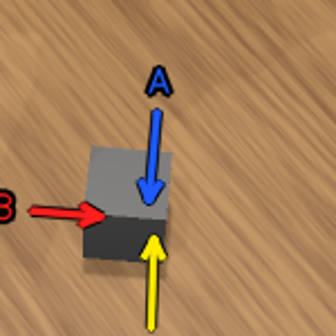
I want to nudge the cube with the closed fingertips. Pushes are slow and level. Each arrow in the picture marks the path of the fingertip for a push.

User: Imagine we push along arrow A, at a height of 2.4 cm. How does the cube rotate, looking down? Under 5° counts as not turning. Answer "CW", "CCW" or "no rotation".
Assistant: CW
